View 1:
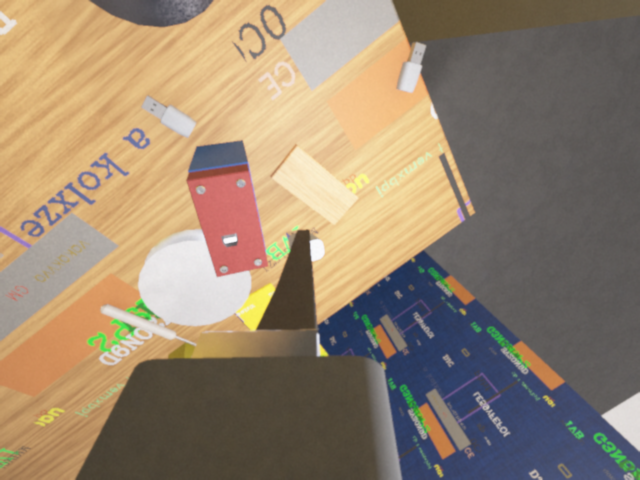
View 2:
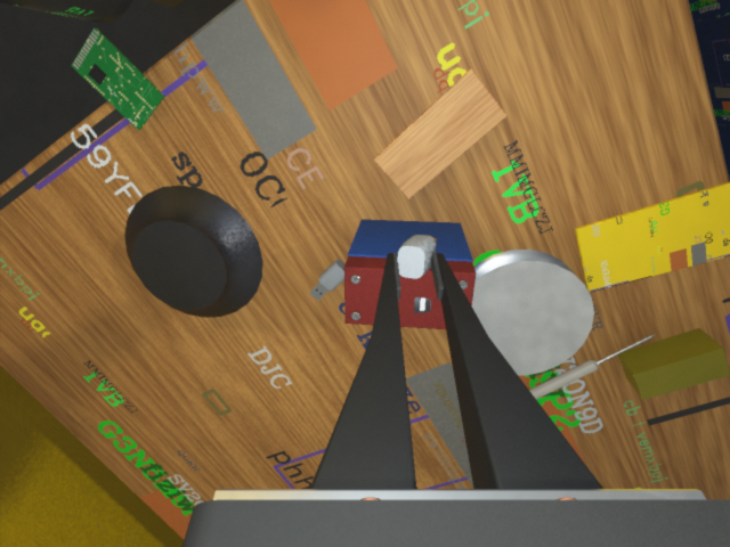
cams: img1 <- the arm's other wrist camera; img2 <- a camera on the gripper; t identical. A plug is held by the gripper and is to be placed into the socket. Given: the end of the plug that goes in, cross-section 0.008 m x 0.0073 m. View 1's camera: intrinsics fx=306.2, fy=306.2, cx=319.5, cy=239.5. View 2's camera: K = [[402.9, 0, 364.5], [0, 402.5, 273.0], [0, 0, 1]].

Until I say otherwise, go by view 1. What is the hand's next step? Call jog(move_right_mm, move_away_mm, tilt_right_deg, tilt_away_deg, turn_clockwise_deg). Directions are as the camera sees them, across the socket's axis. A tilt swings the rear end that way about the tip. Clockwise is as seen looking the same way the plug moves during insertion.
jog(-34.2, 0.0, -8, 14, 0)

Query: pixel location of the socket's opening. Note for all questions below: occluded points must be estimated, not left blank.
(230, 240)

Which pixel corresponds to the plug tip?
(293, 236)

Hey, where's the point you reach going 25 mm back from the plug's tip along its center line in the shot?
(308, 248)

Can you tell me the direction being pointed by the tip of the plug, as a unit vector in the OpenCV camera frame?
[-0.36, -0.23, 0.90]

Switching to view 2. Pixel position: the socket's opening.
(422, 305)

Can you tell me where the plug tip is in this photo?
(427, 244)

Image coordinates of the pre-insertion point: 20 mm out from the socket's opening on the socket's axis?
(423, 328)

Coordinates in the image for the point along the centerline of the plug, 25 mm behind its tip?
(413, 259)

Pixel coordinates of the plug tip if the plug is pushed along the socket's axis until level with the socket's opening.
(427, 236)

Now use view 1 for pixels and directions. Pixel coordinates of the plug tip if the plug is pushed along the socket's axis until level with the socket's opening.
(290, 228)

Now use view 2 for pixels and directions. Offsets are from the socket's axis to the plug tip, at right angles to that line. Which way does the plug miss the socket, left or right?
right

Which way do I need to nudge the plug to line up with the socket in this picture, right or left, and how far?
Left, 3.8 mm

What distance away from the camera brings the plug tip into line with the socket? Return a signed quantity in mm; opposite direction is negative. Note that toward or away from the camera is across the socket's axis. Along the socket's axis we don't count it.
34.0

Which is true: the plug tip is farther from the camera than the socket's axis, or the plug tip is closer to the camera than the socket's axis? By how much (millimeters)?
closer, 34.0 mm

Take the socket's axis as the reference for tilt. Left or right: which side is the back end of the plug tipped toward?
Left

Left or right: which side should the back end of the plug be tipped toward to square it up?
Right
